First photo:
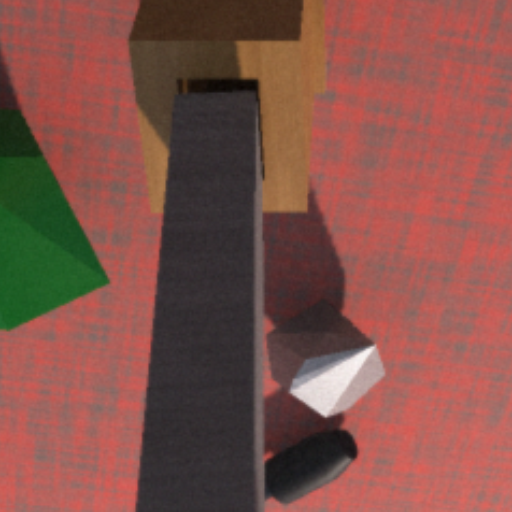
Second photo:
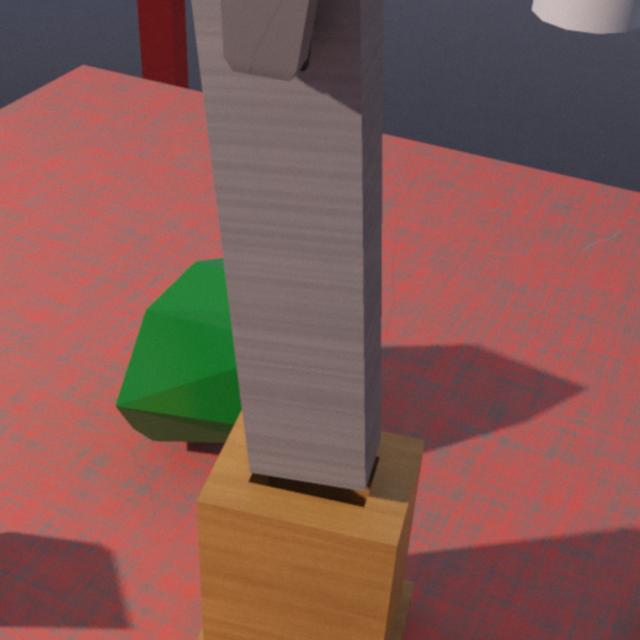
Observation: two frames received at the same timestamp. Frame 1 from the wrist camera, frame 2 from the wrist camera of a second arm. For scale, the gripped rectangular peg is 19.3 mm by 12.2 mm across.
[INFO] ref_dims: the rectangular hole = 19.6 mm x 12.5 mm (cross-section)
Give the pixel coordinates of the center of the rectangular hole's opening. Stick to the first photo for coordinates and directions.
x=222, y=130
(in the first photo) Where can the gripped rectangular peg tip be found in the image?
x=220, y=142
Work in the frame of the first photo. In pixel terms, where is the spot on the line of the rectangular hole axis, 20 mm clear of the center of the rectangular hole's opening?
x=208, y=209
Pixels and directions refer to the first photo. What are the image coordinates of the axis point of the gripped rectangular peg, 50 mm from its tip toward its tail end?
x=209, y=398
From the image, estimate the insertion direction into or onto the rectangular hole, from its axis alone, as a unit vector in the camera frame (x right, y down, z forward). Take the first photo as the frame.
[-0.04, -0.56, 0.82]
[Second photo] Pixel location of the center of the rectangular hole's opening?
x=315, y=469
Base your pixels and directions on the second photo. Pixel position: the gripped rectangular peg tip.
x=316, y=455
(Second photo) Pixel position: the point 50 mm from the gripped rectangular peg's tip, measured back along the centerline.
x=300, y=188
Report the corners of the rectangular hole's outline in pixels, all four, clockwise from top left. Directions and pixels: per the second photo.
x=269, y=434, x=380, y=457, x=364, y=507, x=248, y=482
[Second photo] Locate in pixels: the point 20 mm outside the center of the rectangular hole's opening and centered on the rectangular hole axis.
x=320, y=375
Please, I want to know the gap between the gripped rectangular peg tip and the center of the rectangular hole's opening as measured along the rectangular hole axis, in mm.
3.2 mm
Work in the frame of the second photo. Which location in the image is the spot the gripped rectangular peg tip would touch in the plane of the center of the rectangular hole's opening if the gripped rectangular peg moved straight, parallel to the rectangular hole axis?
x=315, y=469
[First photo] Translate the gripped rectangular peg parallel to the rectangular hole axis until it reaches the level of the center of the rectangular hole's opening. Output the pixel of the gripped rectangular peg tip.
x=222, y=130
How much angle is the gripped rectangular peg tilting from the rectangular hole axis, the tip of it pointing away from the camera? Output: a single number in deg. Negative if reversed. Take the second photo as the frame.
3
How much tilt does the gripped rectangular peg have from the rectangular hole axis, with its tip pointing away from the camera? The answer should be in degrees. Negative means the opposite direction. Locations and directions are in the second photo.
3
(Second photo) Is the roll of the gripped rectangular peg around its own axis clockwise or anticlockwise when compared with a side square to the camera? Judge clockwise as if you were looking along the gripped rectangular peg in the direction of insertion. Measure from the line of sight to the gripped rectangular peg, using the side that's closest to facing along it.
Clockwise
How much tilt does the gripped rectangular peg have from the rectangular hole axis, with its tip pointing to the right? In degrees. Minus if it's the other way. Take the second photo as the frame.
5
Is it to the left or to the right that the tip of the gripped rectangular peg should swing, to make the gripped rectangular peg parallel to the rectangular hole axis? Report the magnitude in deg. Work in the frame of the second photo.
Left, 5 deg
